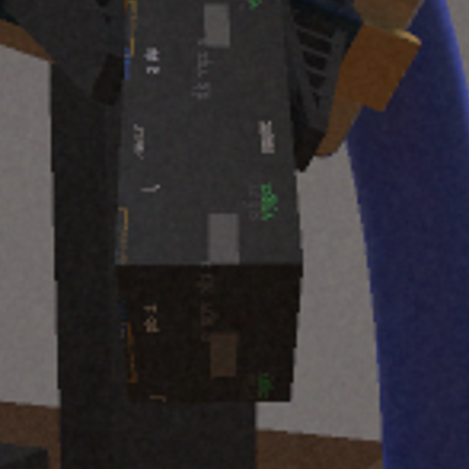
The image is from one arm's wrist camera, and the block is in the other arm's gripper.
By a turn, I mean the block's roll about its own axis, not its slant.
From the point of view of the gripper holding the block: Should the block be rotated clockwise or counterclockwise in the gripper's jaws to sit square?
Counterclockwise

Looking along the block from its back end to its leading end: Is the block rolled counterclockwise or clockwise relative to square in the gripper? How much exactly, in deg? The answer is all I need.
Clockwise, 26°

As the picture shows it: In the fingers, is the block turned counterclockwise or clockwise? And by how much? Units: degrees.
Counterclockwise, 26°

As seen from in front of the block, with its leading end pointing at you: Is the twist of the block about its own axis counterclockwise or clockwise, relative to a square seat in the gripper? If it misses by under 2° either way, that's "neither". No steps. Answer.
Counterclockwise
